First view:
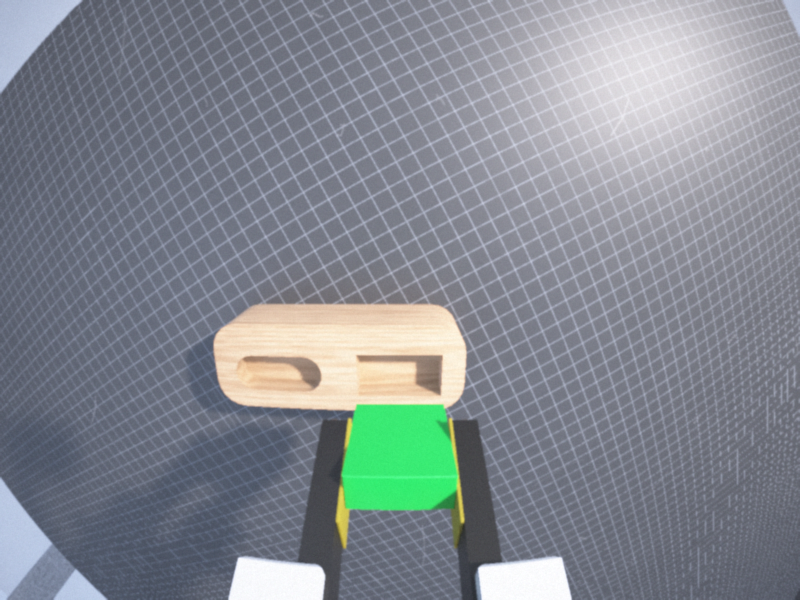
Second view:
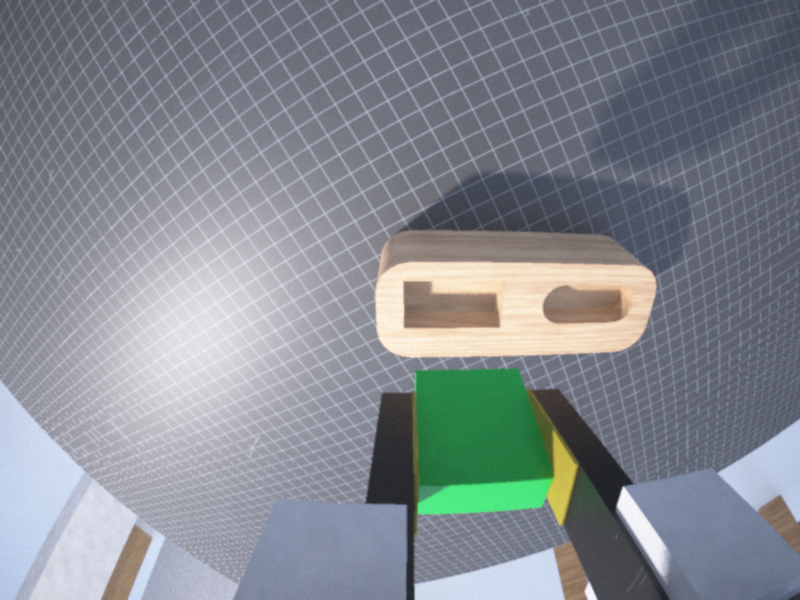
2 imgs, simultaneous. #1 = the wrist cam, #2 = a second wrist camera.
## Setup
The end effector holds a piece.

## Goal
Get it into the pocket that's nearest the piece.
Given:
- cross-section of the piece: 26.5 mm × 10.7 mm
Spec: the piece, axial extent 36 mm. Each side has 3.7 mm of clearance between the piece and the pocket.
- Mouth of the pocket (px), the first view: [399, 376]
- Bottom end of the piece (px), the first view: [400, 418]
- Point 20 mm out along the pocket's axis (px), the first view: [399, 399]
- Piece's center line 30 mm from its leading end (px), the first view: [399, 480]
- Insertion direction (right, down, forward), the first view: [0.00, -0.24, 0.97]
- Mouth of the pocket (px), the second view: [453, 305]
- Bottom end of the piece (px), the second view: [465, 384]
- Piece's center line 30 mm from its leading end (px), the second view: [481, 477]
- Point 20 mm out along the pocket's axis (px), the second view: [460, 338]
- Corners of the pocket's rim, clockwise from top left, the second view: [403, 281], [506, 281], [500, 327], [403, 328]
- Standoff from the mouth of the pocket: 37.6 mm
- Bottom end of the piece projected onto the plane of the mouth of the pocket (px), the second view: [452, 312]
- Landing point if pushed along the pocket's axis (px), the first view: [400, 370]
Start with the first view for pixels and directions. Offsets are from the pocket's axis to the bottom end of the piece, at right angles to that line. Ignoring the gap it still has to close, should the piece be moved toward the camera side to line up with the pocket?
No
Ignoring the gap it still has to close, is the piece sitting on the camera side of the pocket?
Yes
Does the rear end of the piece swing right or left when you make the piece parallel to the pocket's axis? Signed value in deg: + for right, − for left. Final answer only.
0.1
